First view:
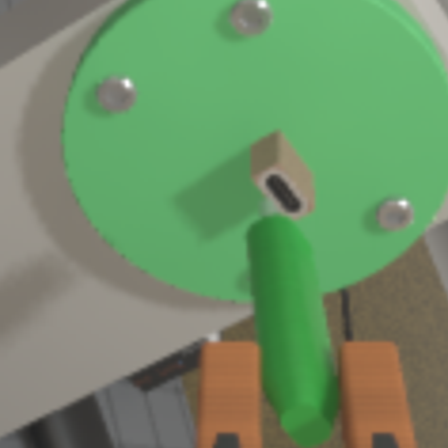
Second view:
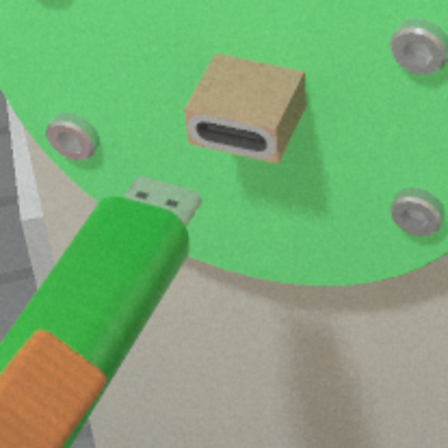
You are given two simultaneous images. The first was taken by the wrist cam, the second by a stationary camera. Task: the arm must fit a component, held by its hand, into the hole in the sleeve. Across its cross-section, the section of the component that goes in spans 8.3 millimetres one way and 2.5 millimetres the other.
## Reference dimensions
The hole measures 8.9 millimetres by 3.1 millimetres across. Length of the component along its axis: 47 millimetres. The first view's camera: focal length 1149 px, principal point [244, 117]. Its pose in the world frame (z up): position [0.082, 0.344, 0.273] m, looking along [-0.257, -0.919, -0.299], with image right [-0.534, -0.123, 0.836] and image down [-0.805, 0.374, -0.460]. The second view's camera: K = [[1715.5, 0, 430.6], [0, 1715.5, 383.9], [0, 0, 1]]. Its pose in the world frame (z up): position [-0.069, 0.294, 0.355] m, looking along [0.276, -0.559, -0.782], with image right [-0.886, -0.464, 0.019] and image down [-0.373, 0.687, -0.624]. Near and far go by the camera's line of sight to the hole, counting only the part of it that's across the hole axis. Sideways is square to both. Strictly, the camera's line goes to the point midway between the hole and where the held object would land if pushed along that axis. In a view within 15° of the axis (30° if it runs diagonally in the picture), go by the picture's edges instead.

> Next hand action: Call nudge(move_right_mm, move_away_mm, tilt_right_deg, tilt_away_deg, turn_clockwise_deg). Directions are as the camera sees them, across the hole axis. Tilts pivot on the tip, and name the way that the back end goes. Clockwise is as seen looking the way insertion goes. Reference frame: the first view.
nudge(1.5, 3.3, -4, 4, -2)
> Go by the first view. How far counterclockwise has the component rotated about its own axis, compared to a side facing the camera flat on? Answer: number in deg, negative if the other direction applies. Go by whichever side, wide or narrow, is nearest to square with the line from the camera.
24
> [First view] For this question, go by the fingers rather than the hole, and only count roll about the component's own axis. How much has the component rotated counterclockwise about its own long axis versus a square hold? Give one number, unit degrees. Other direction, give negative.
31
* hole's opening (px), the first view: [283, 194]
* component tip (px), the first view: [274, 217]
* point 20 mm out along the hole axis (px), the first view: [285, 270]
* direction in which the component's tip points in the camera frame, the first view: [-0.06, -0.47, 0.88]
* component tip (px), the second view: [169, 190]
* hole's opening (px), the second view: [231, 136]
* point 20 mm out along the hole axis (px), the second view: [169, 255]
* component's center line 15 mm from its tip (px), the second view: [114, 273]
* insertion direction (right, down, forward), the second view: [0.28, -0.75, 0.60]
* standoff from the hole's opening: 10.8 mm
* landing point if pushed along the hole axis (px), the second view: [202, 127]
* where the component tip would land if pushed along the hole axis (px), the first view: [274, 178]
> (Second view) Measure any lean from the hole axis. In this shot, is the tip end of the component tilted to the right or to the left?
It's tilted to the right.
